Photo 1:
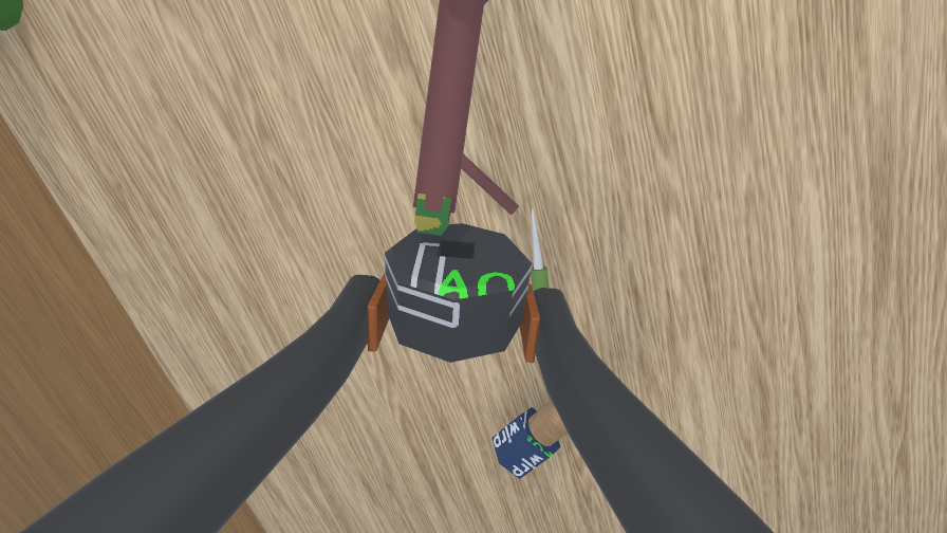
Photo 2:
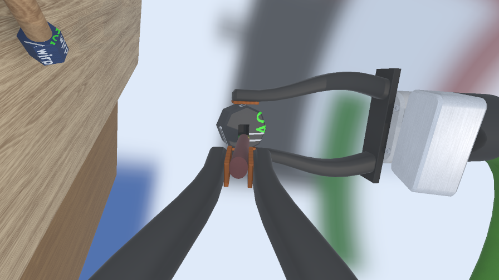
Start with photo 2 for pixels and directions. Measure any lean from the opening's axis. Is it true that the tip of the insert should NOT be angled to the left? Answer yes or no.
no

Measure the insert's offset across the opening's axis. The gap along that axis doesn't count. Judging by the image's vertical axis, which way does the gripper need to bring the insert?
Up

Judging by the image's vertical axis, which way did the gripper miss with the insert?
Down

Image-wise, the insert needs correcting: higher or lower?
Higher

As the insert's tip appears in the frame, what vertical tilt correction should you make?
Tip tilted up

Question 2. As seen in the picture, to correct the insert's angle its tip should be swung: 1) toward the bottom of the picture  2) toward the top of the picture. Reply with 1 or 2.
2

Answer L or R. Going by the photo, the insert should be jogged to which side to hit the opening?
R

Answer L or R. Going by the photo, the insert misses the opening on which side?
L

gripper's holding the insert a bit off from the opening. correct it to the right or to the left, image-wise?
to the right
